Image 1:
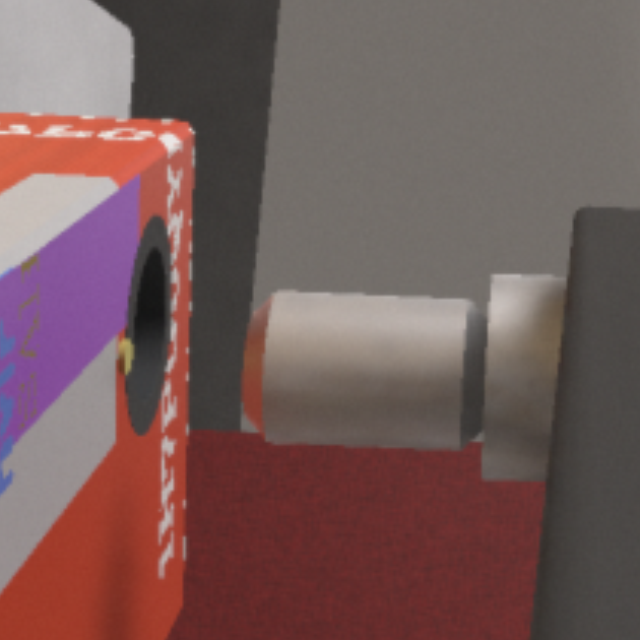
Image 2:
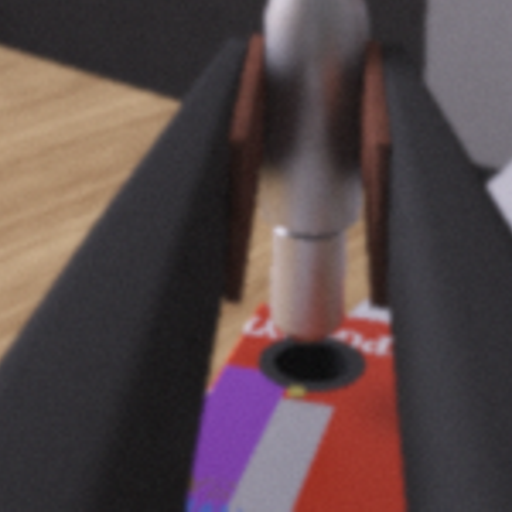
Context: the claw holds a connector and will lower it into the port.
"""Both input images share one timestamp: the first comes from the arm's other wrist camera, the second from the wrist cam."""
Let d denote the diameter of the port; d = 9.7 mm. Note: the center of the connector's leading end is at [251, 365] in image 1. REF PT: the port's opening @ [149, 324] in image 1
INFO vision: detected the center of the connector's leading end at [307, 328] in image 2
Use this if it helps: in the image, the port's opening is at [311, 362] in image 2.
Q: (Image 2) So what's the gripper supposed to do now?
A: Shift the connector 0.7 mm right and 5.9 mm away from the camera. Then push it straight in.

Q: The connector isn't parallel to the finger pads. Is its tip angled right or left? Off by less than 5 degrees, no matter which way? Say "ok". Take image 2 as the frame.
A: ok
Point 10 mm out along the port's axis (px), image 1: [311, 332]
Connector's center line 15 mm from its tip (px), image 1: [504, 376]
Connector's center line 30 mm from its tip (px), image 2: [314, 81]
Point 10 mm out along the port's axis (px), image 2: [314, 283]
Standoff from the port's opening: 7.3 mm
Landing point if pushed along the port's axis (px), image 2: [305, 388]
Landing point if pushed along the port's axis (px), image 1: [127, 359]
